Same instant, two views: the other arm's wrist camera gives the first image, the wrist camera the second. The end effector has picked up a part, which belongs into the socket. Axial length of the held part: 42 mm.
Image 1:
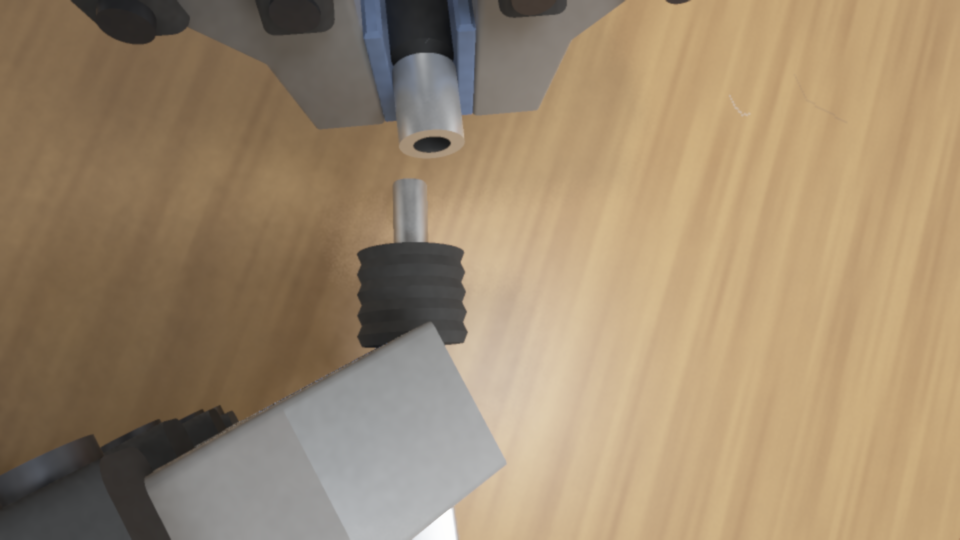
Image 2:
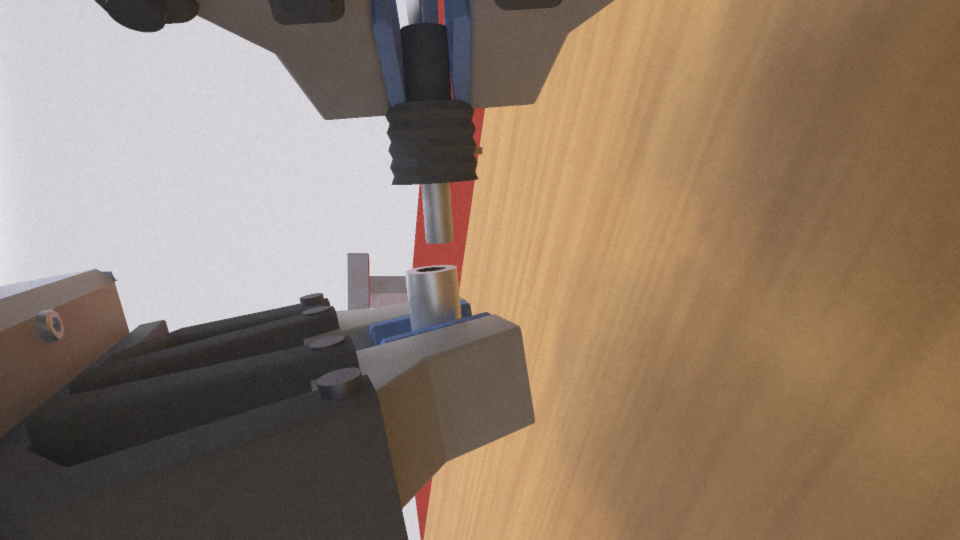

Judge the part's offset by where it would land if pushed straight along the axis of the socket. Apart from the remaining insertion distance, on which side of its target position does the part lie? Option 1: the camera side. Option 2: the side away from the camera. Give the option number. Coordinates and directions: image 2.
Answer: 1
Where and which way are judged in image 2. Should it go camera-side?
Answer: No.
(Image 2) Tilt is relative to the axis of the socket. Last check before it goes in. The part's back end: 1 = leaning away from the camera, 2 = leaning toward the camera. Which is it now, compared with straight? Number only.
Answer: 2
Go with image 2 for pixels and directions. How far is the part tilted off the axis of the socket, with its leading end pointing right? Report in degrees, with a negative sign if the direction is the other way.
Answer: -1
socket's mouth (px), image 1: [432, 144]
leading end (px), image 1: [409, 184]
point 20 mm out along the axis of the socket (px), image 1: [449, 301]
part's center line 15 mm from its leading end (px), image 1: [412, 302]
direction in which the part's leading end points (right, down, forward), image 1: [-0.05, -0.98, 0.18]
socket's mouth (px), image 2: [431, 269]
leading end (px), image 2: [439, 241]
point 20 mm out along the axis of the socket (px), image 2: [417, 141]
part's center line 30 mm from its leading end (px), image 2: [423, 30]
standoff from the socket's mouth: 5 mm
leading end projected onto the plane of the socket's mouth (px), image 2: [442, 270]
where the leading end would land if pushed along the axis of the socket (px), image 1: [406, 150]
